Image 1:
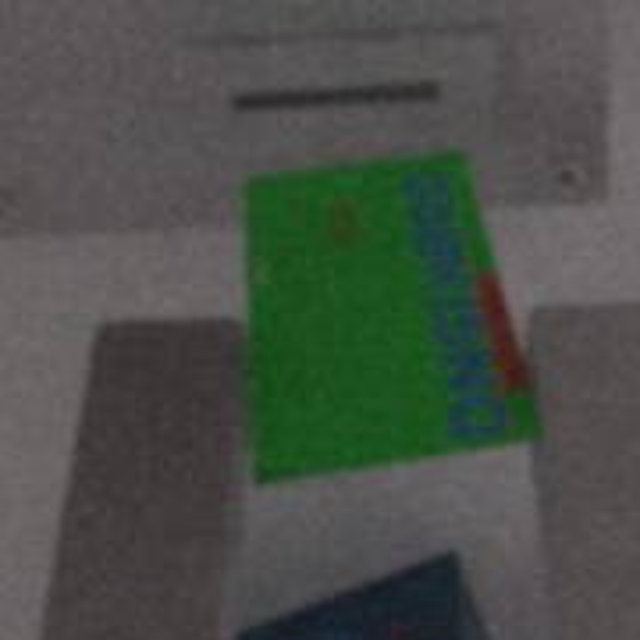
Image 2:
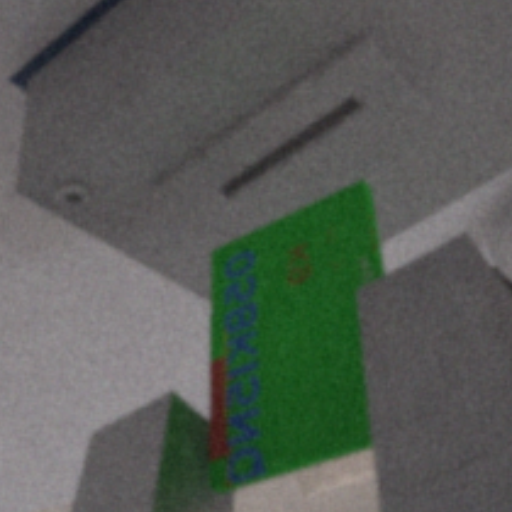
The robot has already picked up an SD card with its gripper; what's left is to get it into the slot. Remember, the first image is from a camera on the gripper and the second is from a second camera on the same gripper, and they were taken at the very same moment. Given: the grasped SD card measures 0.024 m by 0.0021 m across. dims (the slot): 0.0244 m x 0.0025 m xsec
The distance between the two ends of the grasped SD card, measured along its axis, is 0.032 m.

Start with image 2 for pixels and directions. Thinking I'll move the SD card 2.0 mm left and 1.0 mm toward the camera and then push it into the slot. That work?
No. That move goes the wrong way. Swing the SD card's rear end 6° right and 4° toward the camera, pivoting on its leading end. Turn it 2° counterclockwise, as seen from its rear end. Move the SD card 2.0 mm right and 1.0 mm toward the camera. Then slide it straight in.
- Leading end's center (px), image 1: [354, 169]
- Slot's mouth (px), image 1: [336, 100]
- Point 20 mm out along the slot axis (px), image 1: [331, 235]
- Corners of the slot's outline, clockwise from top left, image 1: [232, 97], [438, 85], [439, 102], [235, 114]
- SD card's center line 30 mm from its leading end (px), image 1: [395, 432]
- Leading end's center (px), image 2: [287, 219]
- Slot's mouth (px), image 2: [287, 152]
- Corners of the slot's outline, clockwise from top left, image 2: [215, 192], [353, 98], [364, 108], [227, 200]
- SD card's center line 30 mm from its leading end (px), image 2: [303, 446]
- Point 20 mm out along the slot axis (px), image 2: [313, 264]
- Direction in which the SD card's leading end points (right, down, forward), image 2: [-0.06, -0.78, 0.62]
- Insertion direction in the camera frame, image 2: [-0.16, -0.72, 0.67]
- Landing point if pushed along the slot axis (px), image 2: [274, 160]
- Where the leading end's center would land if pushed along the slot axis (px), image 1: [355, 99]

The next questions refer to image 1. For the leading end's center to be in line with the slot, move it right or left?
Left
